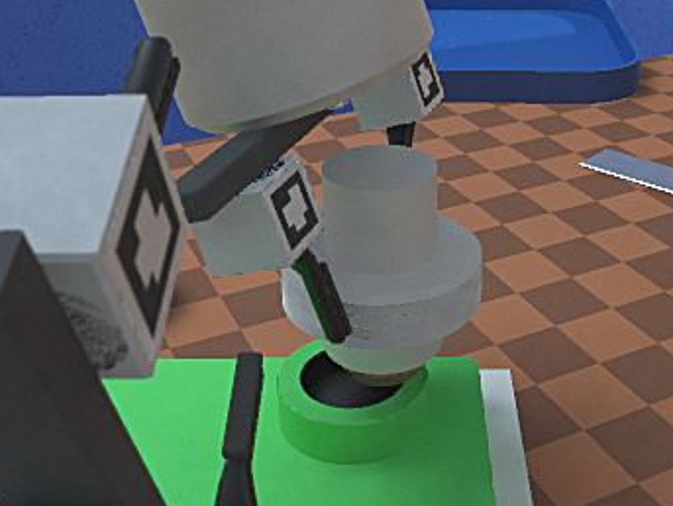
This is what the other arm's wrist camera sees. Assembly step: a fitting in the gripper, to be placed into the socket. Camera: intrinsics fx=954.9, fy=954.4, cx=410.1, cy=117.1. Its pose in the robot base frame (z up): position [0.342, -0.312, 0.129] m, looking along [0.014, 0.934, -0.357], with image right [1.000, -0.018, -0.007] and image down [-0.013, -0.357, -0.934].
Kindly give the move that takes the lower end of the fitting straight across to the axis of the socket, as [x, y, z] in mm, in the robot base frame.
[-7.7, -4.1, 0.0]
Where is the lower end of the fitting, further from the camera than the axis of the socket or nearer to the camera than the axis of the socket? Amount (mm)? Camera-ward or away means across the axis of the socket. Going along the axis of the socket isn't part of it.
Further, 3.8 mm
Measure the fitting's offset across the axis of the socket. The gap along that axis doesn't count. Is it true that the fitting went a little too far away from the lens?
Yes
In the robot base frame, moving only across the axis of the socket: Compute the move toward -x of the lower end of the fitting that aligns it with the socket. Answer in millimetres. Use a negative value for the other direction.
7.7
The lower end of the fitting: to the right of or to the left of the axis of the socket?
Right
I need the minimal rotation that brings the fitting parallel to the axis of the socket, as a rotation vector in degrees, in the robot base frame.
[0, 0, 0]
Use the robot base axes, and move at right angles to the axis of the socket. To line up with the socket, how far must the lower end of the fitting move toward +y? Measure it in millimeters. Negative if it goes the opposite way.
-4.1
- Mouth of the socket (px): (352, 374)
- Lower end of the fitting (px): (383, 363)
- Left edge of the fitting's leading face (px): (346, 365)
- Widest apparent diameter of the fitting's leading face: 73 px
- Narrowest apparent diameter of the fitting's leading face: 43 px
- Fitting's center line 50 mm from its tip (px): (379, 185)
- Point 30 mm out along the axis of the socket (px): (349, 269)
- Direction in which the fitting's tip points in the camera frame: [0.01, 0.93, 0.36]
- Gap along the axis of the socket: 0.2 mm
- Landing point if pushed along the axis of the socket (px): (383, 364)
